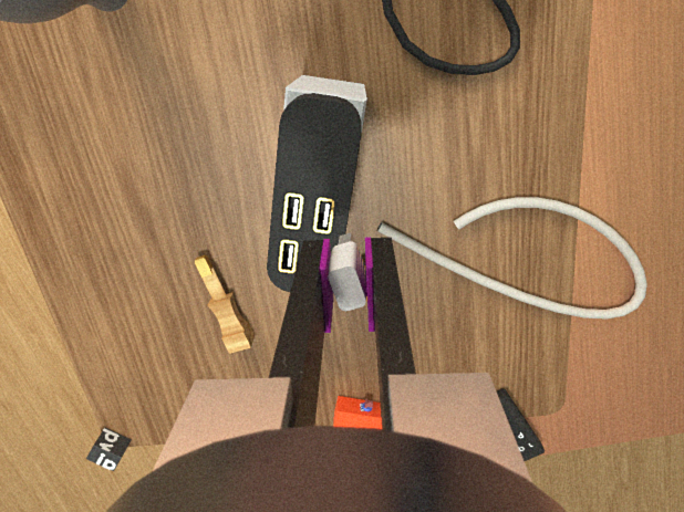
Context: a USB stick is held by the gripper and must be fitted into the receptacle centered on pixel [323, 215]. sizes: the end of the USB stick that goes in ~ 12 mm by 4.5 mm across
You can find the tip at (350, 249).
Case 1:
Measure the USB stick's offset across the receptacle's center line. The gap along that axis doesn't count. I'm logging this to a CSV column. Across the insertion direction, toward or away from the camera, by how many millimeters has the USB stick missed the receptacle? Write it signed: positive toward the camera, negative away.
-1
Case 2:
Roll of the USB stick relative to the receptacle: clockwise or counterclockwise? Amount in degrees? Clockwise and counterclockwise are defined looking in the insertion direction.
27 degrees counterclockwise
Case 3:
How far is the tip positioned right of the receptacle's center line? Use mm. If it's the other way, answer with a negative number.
11
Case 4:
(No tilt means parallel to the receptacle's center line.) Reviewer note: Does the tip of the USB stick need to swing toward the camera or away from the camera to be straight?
The tip needs to swing 3° toward the camera.
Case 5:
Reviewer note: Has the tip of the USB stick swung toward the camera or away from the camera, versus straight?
The tip has swung 3° away from the camera.
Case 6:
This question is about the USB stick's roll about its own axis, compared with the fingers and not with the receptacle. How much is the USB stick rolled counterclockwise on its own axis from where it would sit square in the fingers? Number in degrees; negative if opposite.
15
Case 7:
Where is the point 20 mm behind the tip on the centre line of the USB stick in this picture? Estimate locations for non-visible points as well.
(348, 272)
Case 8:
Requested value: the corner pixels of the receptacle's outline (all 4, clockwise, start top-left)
(319, 199), (332, 201), (328, 231), (315, 229)
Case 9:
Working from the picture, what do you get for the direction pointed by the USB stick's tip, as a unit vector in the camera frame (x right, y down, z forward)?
[0.07, -0.36, 0.93]
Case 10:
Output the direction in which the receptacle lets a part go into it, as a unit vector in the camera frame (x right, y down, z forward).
[0.04, -0.41, 0.91]
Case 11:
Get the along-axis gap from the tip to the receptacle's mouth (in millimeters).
30
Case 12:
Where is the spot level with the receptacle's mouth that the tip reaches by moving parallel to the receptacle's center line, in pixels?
(351, 220)
